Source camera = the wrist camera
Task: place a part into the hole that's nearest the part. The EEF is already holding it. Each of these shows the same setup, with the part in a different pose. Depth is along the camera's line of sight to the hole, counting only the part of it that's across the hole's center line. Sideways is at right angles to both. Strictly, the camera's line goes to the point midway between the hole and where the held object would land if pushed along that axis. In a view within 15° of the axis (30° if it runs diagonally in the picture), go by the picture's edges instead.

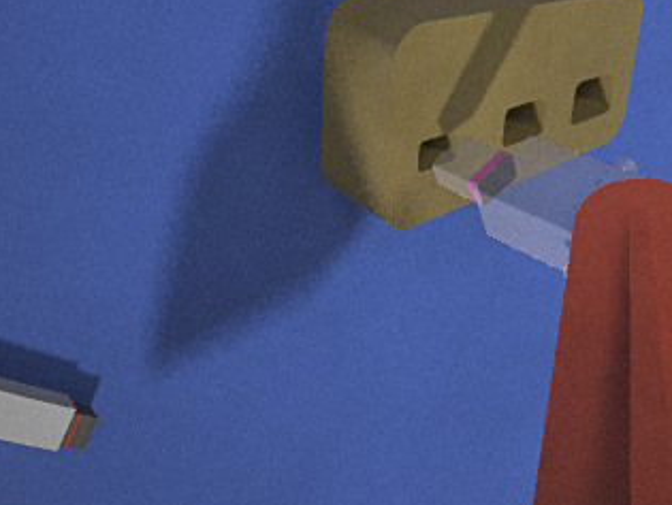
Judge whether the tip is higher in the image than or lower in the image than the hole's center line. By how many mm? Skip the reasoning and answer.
Lower, 0.1 mm
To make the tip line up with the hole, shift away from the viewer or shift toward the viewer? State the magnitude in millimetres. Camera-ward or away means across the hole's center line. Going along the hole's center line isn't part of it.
Away, 0.1 mm
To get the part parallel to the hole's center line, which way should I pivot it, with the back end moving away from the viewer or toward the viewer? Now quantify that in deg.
Away, 2 deg
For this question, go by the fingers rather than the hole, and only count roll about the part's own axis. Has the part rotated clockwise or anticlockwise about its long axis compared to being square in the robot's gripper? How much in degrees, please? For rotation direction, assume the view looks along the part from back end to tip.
0 deg
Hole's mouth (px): [437, 151]
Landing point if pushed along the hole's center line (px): [437, 152]

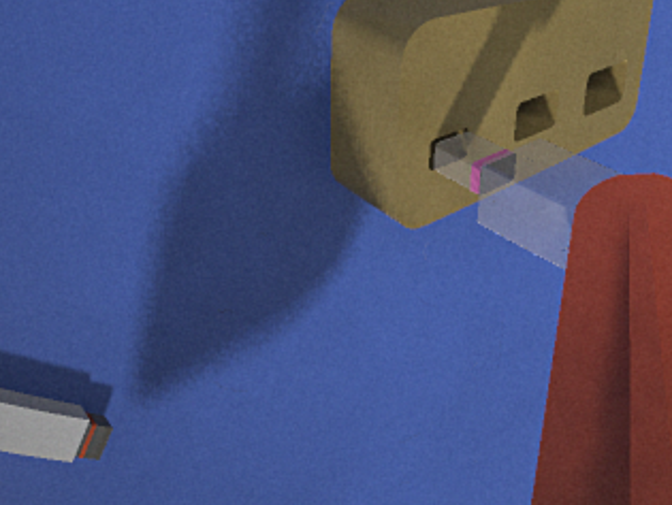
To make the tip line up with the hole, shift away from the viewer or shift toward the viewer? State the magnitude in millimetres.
0.0 mm
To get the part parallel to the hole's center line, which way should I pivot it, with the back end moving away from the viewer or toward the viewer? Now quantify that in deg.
0 deg
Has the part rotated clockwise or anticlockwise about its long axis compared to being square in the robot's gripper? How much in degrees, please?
Clockwise, 20 deg
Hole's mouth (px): [449, 149]
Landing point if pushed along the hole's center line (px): [449, 149]

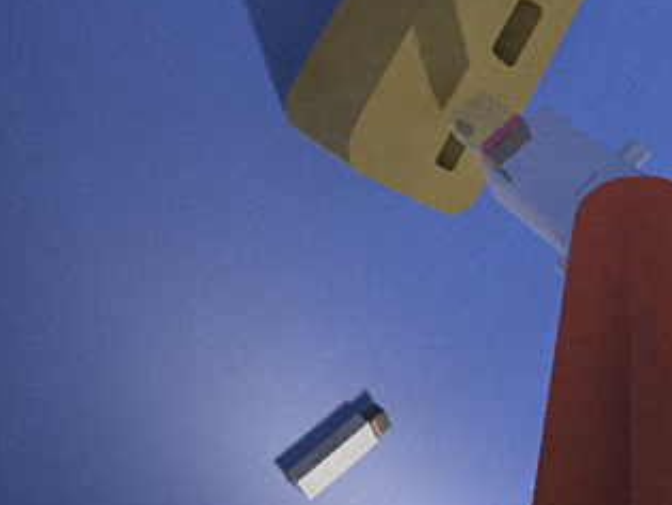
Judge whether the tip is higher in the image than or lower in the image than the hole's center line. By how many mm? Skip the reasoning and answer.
Higher, 8.0 mm
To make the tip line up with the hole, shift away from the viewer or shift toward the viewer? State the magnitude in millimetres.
Away, 5.6 mm
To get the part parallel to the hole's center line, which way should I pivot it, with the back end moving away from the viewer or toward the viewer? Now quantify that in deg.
Away, 1 deg
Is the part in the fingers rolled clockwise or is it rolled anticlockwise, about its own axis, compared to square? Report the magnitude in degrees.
Anticlockwise, 11 deg
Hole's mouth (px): [455, 145]
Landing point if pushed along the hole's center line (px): [456, 107]

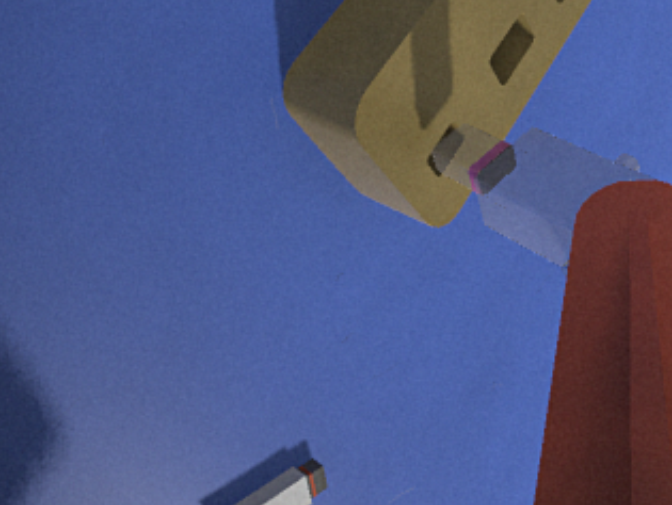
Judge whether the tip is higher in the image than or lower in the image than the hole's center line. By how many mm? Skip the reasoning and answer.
Higher, 1.0 mm
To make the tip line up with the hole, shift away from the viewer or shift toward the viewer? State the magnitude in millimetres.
Away, 5.0 mm
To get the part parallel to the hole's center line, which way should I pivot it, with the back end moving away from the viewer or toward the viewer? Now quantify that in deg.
Away, 2 deg
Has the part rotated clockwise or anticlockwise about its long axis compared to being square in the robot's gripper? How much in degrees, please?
0 deg
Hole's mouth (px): [446, 149]
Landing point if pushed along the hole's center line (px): [435, 140]

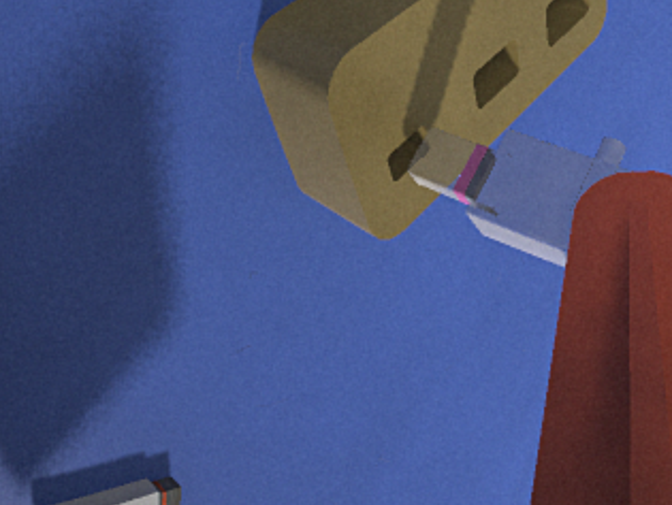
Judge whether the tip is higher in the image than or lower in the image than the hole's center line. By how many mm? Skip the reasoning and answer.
Higher, 1.2 mm
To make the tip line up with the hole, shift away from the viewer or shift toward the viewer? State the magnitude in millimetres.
Toward, 0.8 mm
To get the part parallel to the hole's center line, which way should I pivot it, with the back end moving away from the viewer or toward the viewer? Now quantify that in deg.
Toward, 7 deg
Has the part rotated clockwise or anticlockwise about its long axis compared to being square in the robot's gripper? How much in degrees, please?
Anticlockwise, 21 deg
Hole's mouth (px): [409, 153]
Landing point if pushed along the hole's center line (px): [413, 149]

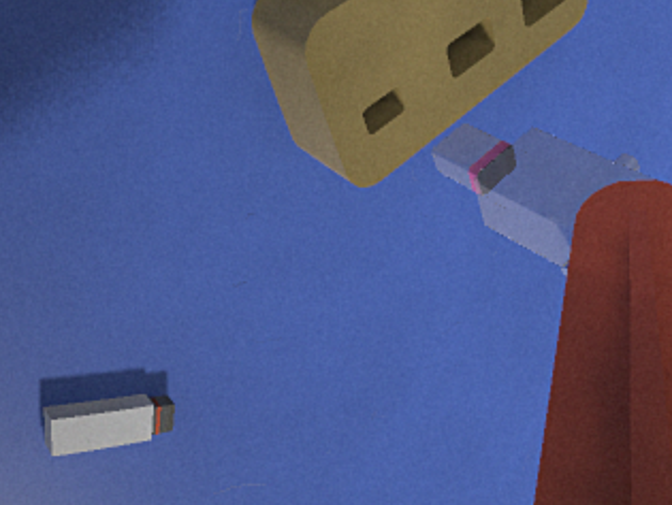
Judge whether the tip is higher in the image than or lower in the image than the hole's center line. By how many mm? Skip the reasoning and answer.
0.0 mm
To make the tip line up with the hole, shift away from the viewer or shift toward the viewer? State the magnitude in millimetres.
0.0 mm
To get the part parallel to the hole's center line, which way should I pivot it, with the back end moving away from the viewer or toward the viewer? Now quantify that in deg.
0 deg
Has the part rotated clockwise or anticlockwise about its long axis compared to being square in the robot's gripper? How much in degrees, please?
0 deg
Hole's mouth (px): [384, 110]
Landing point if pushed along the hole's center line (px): [384, 110]

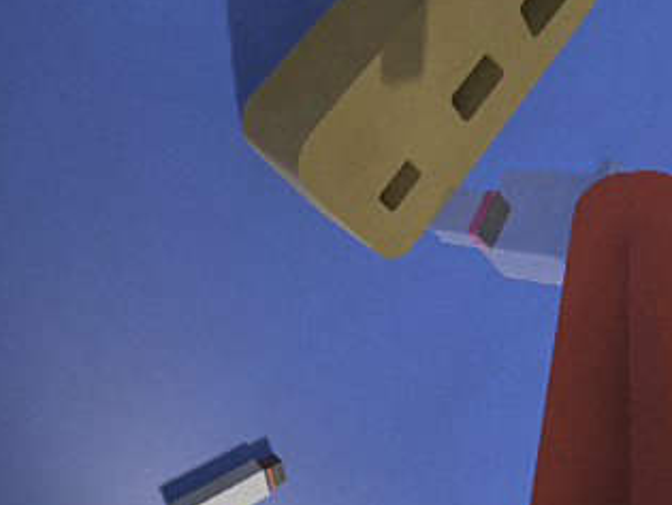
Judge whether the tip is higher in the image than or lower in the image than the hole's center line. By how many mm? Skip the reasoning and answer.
Lower, 0.2 mm
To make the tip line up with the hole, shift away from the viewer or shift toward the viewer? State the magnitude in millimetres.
Toward, 1.8 mm
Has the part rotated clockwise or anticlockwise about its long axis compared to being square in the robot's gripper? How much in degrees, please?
Anticlockwise, 14 deg
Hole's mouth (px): [400, 185]
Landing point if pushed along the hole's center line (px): [404, 189]

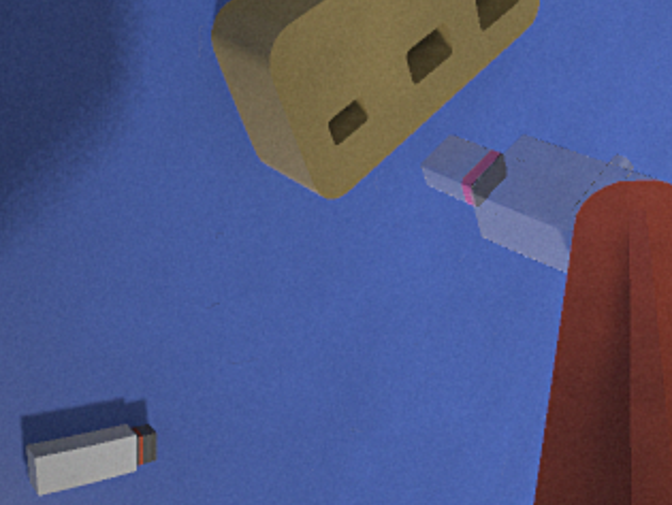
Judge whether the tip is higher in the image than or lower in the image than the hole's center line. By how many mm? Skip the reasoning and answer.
Higher, 0.1 mm
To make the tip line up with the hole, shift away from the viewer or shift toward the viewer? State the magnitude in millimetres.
Toward, 0.2 mm
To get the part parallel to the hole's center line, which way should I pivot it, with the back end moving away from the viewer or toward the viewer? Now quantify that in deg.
0 deg
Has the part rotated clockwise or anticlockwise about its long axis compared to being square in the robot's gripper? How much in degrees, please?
0 deg
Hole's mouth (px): [348, 120]
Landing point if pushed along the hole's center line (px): [349, 120]
